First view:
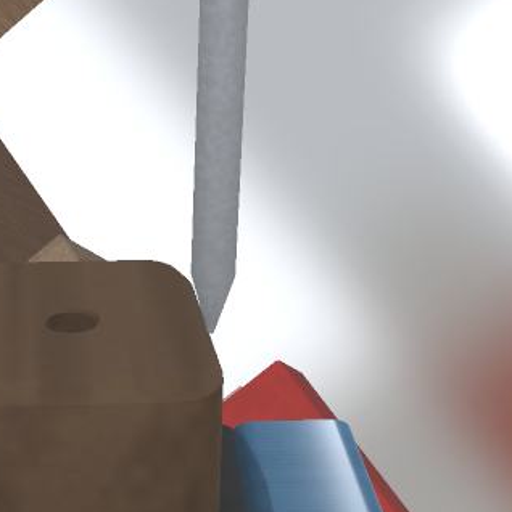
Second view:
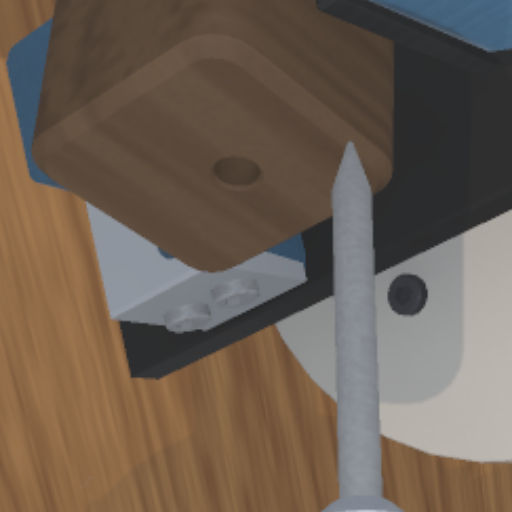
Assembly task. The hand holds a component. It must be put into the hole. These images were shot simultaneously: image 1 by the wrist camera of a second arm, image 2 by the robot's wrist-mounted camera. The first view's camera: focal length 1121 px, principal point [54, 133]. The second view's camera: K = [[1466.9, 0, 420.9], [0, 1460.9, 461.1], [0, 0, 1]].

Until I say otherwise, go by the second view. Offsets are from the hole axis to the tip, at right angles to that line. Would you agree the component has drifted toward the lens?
Yes
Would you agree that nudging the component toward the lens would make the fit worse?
Yes
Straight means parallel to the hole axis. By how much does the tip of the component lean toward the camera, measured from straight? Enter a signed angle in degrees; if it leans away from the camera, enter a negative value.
3.1°
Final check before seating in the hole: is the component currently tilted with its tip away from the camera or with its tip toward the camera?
It is tilted with its tip 3.1° toward the camera.
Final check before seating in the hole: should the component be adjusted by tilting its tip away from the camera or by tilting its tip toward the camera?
It should be adjusted by tilting its tip 3.1° away from the camera.
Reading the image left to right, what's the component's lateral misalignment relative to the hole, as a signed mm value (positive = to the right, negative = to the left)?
+9 mm
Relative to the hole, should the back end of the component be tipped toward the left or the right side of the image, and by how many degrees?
Toward the left side, 2.9 degrees
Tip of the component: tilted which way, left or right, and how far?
2.9° to the left
